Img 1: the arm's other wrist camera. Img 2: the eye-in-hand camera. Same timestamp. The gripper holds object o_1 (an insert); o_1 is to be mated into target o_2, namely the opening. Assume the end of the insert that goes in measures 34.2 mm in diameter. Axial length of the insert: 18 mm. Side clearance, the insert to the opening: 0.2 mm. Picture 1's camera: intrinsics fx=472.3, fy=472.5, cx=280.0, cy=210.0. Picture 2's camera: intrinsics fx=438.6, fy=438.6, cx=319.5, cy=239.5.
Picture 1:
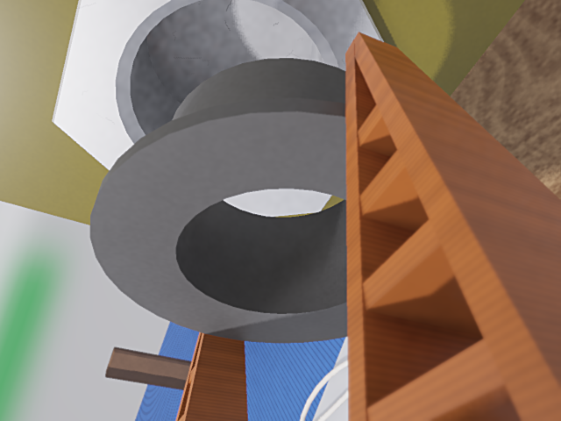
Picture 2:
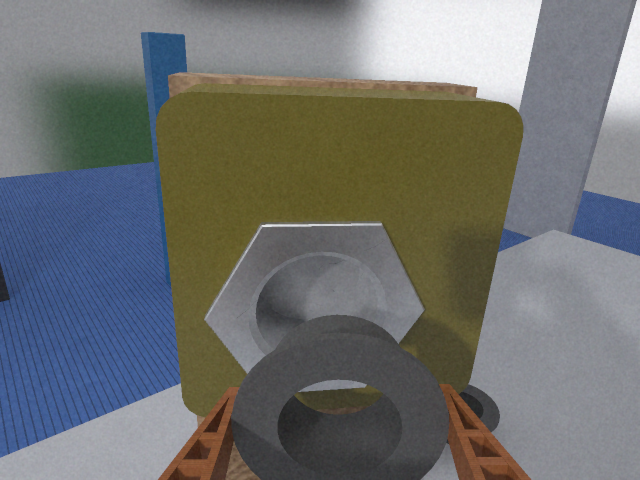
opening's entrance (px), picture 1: (231, 106)
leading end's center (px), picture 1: (283, 160)
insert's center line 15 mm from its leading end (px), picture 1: (283, 240)
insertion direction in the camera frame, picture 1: [-0.08, -0.65, 0.75]
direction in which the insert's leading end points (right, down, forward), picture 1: [0.00, -0.76, 0.65]
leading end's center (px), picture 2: (338, 373)
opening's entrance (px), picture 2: (318, 315)
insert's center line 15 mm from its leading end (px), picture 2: (339, 418)
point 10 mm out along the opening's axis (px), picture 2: (324, 336)
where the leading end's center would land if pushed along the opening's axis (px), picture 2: (327, 336)
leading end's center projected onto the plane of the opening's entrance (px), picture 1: (275, 107)
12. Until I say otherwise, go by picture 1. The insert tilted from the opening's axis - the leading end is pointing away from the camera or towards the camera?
towards
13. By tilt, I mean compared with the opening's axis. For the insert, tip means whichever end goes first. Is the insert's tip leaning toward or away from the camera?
It's leaning toward the camera.
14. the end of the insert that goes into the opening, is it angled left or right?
right
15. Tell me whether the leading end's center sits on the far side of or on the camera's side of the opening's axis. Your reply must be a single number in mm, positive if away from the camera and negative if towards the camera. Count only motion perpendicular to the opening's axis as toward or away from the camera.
1
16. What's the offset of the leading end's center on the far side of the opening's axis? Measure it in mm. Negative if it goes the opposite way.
1
